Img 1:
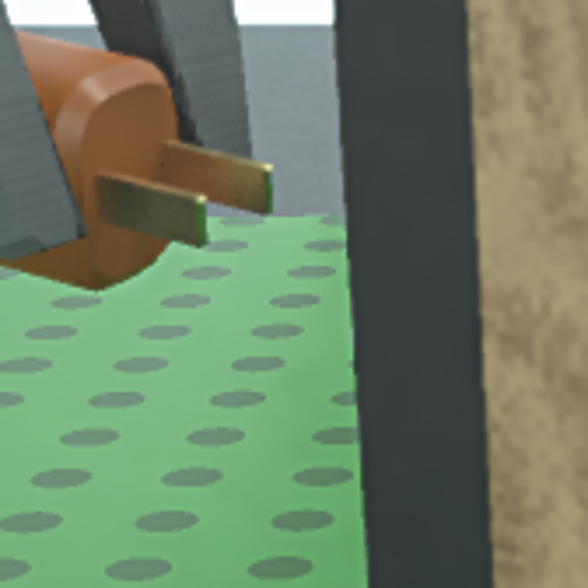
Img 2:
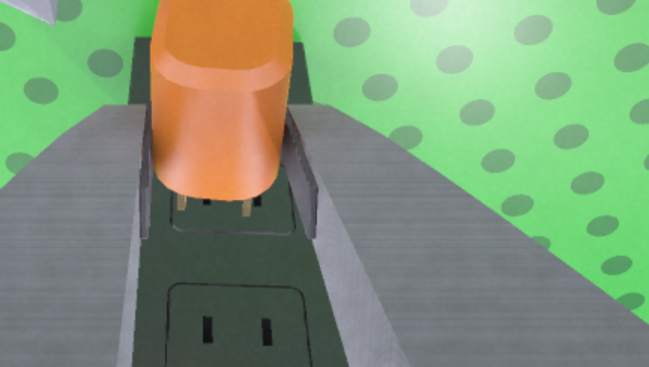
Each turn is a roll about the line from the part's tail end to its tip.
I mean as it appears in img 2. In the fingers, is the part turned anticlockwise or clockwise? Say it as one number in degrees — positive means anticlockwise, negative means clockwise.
-7
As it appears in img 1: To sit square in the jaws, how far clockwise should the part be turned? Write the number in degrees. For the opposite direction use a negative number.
7
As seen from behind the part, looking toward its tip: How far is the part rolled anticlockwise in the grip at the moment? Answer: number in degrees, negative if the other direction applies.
-7
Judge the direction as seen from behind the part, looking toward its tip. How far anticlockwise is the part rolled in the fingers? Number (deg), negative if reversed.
-7
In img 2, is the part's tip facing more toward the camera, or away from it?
Away
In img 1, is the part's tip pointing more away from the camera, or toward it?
Toward
